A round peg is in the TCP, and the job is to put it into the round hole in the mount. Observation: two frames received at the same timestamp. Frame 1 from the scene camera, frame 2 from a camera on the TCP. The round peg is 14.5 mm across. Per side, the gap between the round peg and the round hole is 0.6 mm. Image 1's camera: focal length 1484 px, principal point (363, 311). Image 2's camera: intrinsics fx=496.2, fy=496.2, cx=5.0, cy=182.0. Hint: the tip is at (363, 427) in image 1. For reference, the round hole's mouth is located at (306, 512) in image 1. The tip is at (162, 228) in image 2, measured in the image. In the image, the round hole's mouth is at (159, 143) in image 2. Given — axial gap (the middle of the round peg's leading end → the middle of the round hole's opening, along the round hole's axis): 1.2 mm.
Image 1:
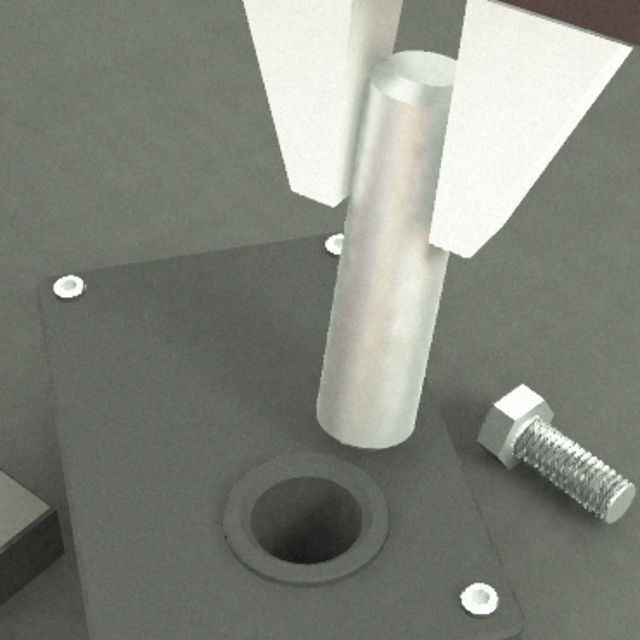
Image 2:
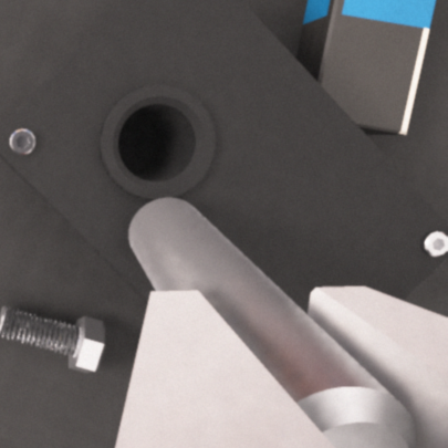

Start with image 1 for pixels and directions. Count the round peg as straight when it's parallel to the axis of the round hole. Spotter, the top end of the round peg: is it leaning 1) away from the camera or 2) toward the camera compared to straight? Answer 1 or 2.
1
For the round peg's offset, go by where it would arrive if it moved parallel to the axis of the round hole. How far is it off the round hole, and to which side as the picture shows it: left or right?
8.0 mm to the right
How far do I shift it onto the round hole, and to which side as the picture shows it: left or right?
8.0 mm to the left
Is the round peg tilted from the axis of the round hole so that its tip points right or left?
left
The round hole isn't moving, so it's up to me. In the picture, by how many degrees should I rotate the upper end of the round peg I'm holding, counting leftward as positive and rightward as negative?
7.0°
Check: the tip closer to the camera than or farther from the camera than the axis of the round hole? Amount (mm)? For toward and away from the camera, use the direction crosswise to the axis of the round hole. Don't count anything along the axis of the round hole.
15.1 mm farther
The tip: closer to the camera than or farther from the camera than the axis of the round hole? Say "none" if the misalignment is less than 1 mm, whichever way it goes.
farther
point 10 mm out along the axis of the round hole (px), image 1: (306, 465)
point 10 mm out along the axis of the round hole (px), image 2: (177, 143)
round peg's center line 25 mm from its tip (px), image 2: (211, 290)
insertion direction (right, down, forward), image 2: [-0.01, -0.09, 1.00]
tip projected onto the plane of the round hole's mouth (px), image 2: (160, 227)
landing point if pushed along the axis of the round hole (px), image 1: (363, 433)
